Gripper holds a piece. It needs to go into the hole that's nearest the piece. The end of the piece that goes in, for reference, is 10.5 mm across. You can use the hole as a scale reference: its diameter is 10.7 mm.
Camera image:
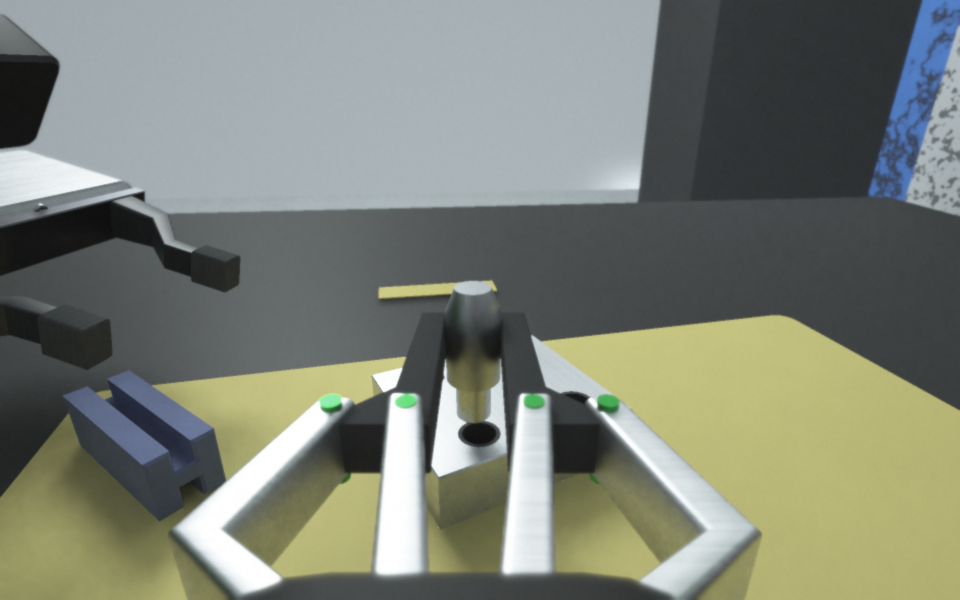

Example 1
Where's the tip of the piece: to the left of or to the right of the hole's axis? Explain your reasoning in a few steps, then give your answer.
Leading end at (473, 416), hole at (479, 433)
Gap along the axis ≈ 6.1 mm
Pushed straight in, it lands at (473, 433)
Its miss has a component of 5.5 px to the left
Scale that way ≈ 3.23 px/mm
Offset = 5.5 / 3.23 = 1.7 mm
Answer: left
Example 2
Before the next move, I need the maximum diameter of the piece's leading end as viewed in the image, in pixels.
24 px
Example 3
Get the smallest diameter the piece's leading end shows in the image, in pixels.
14 px
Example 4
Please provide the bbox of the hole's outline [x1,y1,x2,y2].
[462, 422, 496, 444]
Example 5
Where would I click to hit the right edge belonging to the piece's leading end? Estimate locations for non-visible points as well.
(485, 416)
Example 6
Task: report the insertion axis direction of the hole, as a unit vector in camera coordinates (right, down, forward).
[0.00, 0.92, 0.39]
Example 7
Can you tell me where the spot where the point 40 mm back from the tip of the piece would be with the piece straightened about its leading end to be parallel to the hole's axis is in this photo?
(472, 296)
